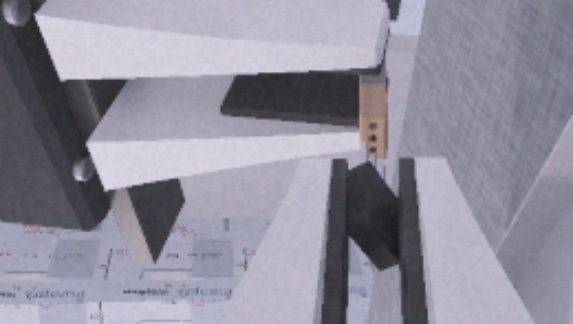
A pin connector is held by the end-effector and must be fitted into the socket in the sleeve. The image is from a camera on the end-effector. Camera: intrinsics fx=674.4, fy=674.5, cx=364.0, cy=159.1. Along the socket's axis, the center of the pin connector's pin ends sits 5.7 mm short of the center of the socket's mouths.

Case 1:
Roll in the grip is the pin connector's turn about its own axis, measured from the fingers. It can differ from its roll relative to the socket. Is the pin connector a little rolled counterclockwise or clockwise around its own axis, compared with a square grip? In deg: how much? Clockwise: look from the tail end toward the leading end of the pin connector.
30° counterclockwise
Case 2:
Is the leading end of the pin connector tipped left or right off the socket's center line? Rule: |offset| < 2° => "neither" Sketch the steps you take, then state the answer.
Leading end at [373, 155]
10 mm back along its center line: [374, 200]
If it were straight, that would be at [374, 205]
The difference has a component of 0.0 px right
At about 7.25 px/mm, that's 0.0 / 7.25 = 0.0 mm
Its tail end leans asin(0.0 / 10) = 0° that way
=> neither
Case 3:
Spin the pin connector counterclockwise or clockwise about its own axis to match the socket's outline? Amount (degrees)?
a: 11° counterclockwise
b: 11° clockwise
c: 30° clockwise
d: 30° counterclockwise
c
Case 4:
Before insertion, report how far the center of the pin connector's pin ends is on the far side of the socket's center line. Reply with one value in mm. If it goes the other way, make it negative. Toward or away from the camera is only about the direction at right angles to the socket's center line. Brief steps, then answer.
Leading end at [373, 155], socket at [373, 138]
Gap along the axis ≈ 5.7 mm
Pushed straight in, it lands at [373, 130]
Its miss has a component of 7.8 px to the near side
Scale that way ≈ 4.8 px/mm
Offset = 7.8 / 4.8 = 1.6 mm
=> -1.6
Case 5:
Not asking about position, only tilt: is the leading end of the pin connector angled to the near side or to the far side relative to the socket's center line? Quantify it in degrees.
6° to the far side
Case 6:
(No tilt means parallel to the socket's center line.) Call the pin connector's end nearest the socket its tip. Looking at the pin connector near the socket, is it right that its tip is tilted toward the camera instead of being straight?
No
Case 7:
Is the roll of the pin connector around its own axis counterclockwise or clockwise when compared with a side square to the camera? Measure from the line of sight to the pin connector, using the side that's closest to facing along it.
Counterclockwise
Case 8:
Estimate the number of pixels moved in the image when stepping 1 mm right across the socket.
6.4
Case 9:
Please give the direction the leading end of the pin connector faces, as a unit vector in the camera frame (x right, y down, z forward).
[0.01, -0.61, 0.79]
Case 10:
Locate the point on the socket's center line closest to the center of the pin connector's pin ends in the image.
[373, 163]
